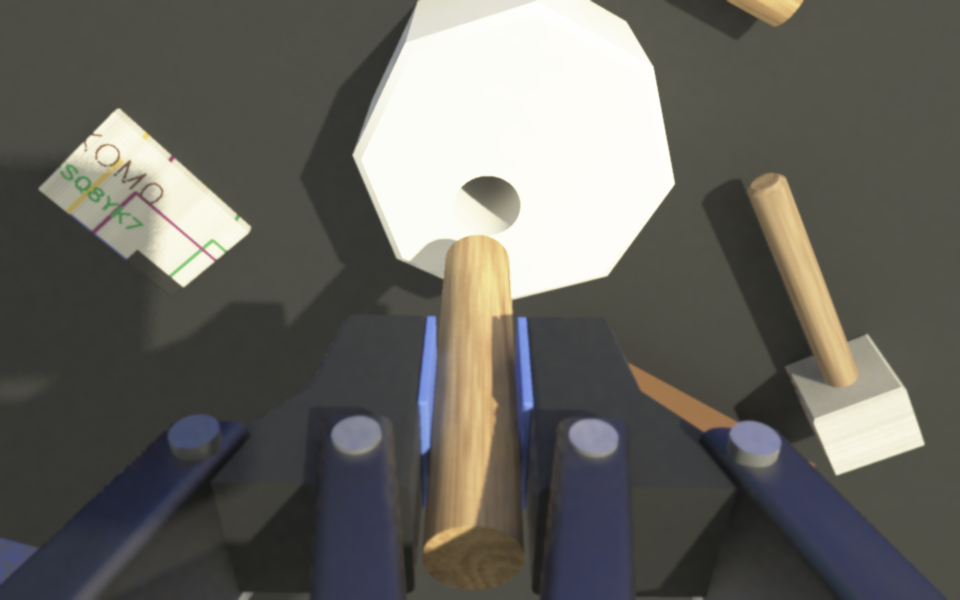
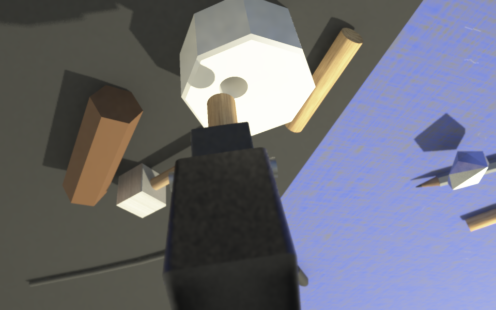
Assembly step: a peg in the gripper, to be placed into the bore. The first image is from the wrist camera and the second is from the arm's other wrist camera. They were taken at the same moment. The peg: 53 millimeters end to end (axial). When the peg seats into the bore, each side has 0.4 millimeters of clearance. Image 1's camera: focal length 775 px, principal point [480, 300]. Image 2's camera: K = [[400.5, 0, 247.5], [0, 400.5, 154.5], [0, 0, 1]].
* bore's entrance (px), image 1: [487, 206]
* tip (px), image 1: [477, 262]
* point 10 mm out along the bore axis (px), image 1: [487, 237]
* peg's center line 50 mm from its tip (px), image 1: [473, 531]
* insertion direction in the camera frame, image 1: [0.00, -0.56, 0.83]
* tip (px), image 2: [221, 103]
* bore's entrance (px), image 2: [233, 87]
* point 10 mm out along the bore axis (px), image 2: [236, 107]
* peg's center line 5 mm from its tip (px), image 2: [222, 114]
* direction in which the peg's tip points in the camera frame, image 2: [-0.10, -0.78, 0.62]
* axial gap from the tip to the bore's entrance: 0.0088 m
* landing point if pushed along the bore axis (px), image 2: [219, 86]
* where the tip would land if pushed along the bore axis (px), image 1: [477, 234]
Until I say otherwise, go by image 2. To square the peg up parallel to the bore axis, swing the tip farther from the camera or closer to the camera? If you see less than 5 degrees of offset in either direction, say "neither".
neither
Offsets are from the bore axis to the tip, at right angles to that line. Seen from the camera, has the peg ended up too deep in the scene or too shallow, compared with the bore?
Too shallow
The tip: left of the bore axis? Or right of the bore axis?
left
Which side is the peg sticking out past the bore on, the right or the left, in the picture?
left
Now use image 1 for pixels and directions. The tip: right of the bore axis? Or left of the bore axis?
left
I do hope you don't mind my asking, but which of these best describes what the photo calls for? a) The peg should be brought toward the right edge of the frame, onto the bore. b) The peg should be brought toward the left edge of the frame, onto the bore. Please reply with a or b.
a
